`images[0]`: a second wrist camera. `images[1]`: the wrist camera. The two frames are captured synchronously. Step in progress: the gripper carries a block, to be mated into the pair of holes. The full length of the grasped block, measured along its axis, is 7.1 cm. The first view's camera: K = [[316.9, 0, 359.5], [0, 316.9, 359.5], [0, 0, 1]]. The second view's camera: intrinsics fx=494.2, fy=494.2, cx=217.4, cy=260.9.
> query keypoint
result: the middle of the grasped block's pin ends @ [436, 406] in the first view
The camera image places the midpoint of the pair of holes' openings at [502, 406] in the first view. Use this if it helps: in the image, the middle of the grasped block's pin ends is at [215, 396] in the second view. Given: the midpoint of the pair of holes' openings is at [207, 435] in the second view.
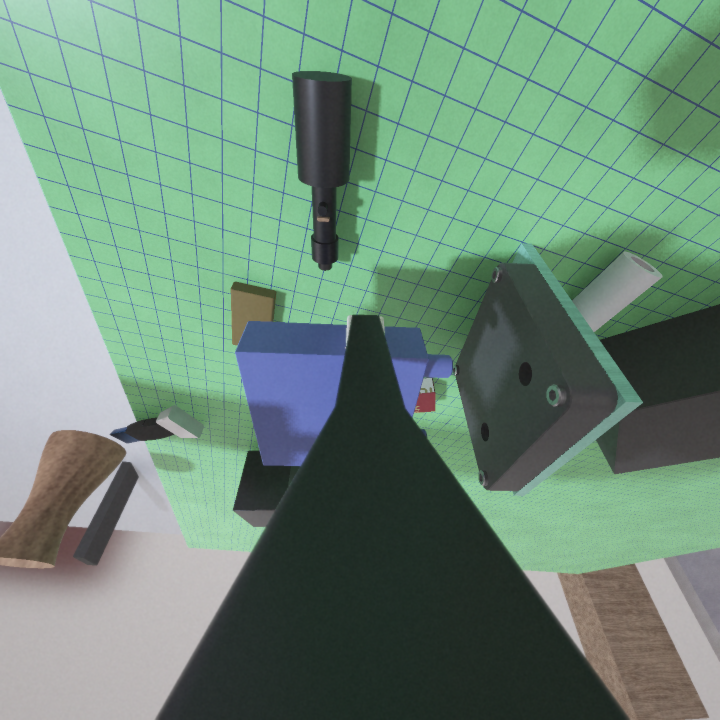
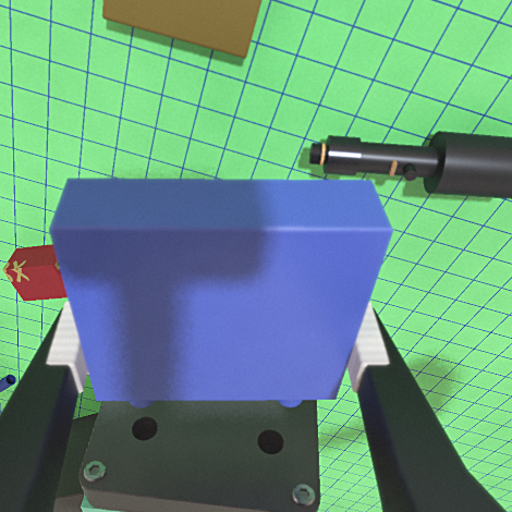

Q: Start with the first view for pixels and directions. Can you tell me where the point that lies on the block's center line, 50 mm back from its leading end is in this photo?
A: [310, 403]

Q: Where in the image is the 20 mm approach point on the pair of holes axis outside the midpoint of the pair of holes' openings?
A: [455, 405]

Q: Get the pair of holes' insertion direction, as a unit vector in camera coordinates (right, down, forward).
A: [1.00, 0.04, 0.03]

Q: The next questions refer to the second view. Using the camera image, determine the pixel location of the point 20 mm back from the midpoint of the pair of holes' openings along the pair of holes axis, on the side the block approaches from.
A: [206, 402]

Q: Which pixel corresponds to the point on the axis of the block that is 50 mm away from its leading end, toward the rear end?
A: [219, 276]

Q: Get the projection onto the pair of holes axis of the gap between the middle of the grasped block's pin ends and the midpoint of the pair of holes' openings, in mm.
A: 29.4 mm

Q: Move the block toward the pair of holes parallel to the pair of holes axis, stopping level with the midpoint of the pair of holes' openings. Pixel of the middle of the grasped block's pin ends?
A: [216, 445]

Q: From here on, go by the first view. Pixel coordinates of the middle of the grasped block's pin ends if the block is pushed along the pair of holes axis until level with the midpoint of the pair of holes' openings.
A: [508, 408]

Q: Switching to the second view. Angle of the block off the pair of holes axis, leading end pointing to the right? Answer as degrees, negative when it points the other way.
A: -1.1

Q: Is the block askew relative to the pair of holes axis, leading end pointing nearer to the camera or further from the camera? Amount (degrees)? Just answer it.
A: Further, 1.3 degrees

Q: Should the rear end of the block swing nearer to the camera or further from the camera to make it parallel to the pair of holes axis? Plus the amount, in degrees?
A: Further, 1.3 degrees

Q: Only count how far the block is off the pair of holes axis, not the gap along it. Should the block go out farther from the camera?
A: Yes

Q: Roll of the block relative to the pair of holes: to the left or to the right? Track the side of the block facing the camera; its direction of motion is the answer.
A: Right

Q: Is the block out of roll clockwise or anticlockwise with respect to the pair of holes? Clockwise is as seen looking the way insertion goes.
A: Anticlockwise
